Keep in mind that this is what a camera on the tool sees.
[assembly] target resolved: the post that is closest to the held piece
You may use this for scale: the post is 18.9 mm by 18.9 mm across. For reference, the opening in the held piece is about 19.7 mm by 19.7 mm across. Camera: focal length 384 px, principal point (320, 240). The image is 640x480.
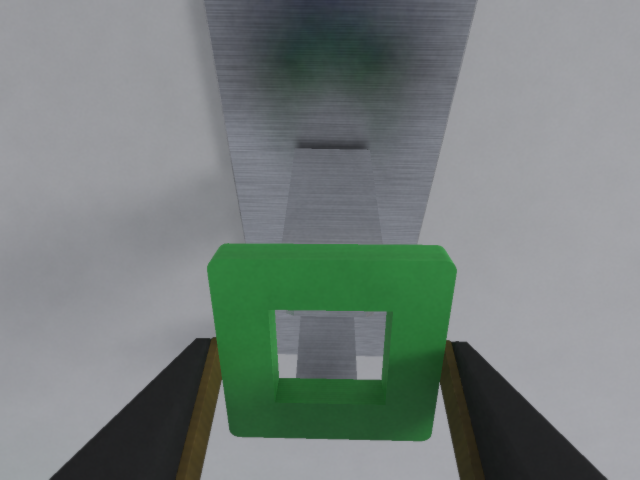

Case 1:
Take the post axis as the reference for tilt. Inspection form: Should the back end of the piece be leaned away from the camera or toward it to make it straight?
The back end should be leaned 19° away from the camera.
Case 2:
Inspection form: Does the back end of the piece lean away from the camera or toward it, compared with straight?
The back end leans 19° toward the camera.
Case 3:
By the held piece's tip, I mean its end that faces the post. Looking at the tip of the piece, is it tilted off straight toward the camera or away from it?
Away
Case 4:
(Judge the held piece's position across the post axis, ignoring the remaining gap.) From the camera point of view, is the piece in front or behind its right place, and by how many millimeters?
Behind, 2.0 mm
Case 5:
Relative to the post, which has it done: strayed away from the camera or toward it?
away
